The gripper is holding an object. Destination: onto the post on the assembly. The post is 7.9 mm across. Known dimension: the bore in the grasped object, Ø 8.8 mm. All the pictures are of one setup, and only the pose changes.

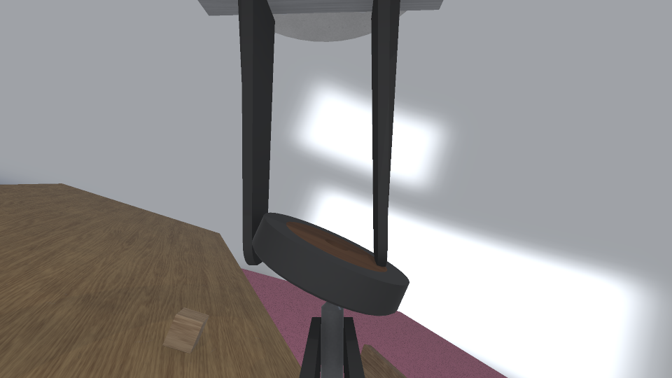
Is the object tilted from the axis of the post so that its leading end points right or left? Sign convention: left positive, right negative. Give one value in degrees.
24
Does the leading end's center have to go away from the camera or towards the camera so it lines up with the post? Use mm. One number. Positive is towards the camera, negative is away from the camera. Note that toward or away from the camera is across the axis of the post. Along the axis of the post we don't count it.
-2.4
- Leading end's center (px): [324, 271]
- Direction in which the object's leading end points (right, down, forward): [-0.41, 0.91, -0.01]

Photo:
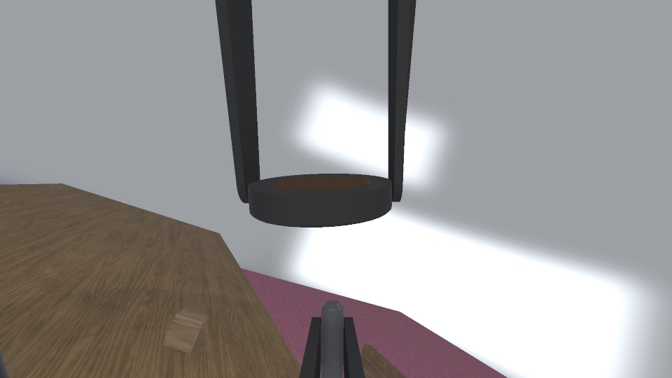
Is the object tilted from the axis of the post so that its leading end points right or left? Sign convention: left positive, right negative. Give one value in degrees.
-2
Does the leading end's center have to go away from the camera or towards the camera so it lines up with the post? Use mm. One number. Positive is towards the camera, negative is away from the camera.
7.9
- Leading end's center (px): [321, 207]
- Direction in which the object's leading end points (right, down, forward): [0.02, 0.99, 0.17]

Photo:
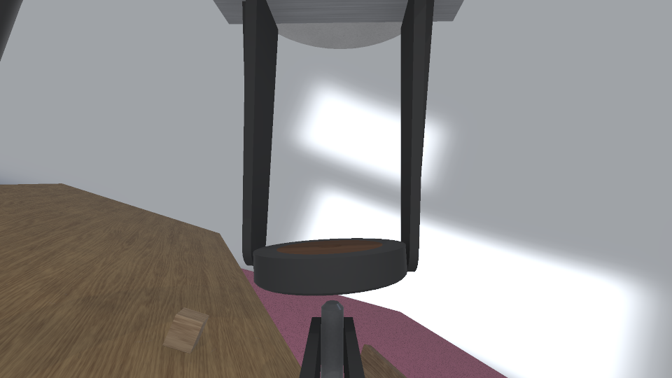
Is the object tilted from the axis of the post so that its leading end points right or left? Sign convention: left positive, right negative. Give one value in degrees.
-3
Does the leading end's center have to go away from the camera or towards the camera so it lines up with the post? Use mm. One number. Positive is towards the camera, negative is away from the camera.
1.4
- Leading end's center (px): [331, 274]
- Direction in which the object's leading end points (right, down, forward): [0.05, 1.00, -0.07]

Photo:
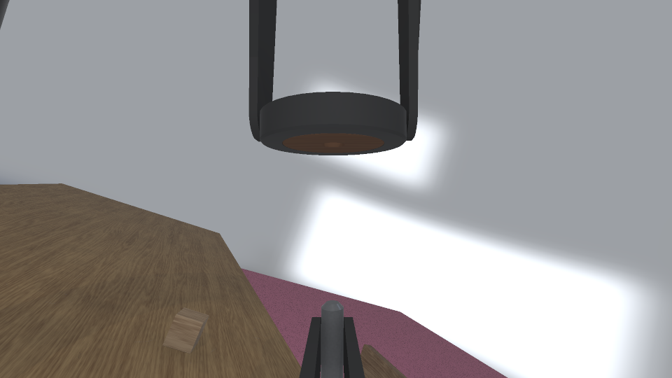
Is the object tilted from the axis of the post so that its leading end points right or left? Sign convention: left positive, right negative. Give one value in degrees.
0
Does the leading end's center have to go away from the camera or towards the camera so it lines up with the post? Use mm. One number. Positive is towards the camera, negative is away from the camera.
2.4
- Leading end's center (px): [333, 144]
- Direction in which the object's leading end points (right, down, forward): [0.00, 1.00, -0.04]

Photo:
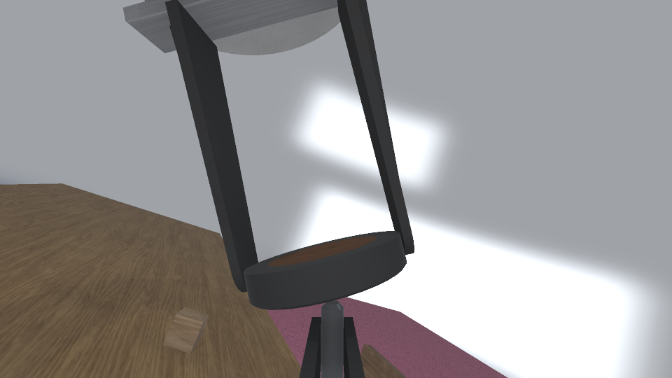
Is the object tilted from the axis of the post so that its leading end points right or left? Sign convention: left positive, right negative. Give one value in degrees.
-14
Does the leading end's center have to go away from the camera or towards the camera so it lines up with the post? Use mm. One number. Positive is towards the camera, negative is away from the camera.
-3.3
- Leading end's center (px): [329, 278]
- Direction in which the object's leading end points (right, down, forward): [0.23, 0.97, -0.08]

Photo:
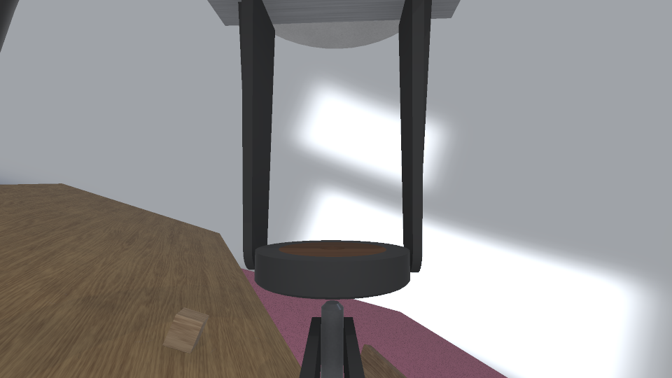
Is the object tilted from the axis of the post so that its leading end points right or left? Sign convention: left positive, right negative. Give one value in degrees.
0
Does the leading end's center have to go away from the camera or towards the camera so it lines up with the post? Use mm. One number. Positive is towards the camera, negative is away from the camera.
0.0
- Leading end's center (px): [332, 276]
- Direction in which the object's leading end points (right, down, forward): [0.00, 1.00, -0.07]

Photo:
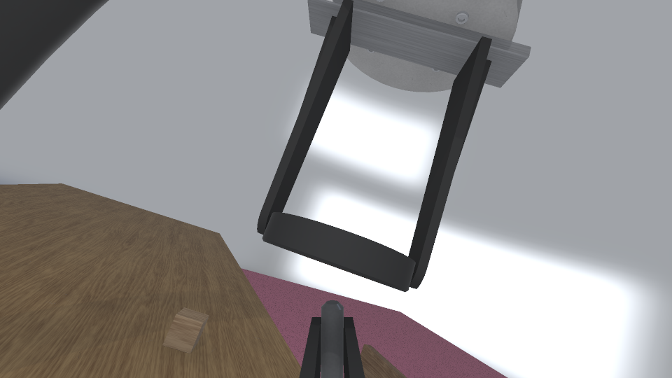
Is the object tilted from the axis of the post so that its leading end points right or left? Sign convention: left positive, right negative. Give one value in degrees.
19
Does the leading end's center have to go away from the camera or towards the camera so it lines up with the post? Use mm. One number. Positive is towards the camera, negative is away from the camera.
0.2
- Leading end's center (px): [332, 266]
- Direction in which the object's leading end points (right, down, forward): [-0.33, 0.91, -0.25]

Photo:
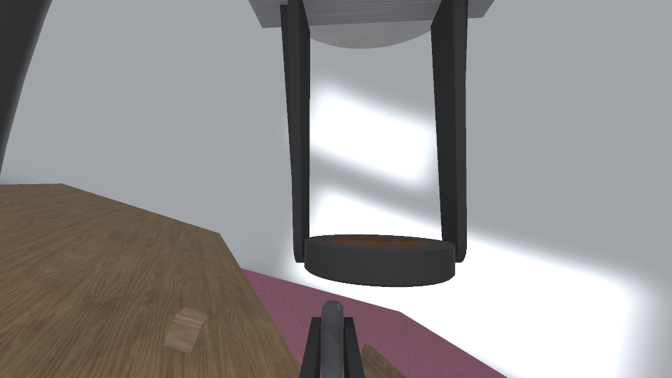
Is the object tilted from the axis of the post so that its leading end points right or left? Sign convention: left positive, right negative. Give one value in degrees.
1
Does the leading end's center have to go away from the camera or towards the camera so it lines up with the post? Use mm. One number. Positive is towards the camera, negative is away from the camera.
4.9
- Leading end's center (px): [376, 268]
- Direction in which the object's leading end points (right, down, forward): [-0.02, 1.00, -0.07]
